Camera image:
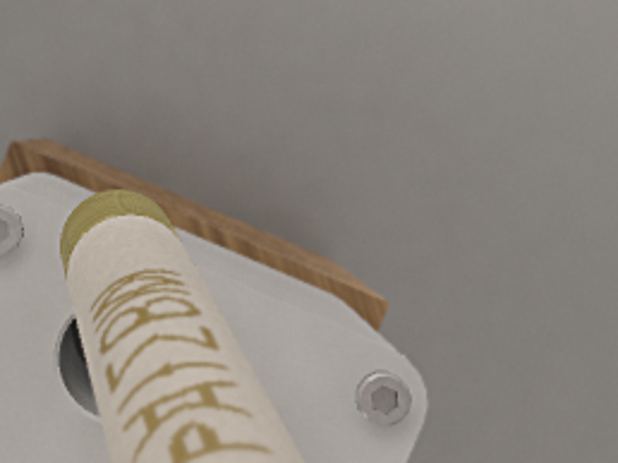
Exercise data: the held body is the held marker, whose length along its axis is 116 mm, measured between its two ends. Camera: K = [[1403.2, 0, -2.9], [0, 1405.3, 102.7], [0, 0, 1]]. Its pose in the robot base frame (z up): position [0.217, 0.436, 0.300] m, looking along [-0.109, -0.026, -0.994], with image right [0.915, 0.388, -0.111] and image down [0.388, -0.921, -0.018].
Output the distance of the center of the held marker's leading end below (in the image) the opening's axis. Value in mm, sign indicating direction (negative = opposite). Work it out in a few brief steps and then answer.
Leading end at [116, 242], opening at [118, 360]
Gap along the axis ≈ 16.6 mm
Pushed straight in, it lands at [119, 231]
Its miss has a component of 128.9 px up in the image
Scale that way ≈ 8.34 px/mm
Offset = 128.9 / 8.34 = 15.5 mm
Answer: -15.5
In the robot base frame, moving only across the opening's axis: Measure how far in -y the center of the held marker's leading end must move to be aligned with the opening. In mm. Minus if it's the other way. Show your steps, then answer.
Move right ≈ -0.2 mm, along [0.92, 0.39, 0.00]
Move down in the image ≈ 15.5 mm, along [0.39, -0.92, 0.00]
y: -0.2 × 0.39 + 15.5 × -0.92 = -14.3 mm
Answer: 14.3
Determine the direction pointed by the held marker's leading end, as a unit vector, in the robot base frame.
[-0.20, 0.13, -0.97]
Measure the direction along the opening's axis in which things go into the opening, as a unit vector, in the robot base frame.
[0.00, 0.00, -1.00]
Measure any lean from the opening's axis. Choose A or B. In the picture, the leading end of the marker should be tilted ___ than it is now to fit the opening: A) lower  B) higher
A
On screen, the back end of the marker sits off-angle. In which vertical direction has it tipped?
Down
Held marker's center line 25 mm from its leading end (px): [146, 318]
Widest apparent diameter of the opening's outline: 122 px
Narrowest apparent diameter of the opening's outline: 119 px
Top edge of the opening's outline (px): [118, 300]
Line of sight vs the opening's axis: 9°
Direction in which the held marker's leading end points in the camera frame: [-0.03, -0.18, 0.98]
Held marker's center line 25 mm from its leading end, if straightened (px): [108, 265]
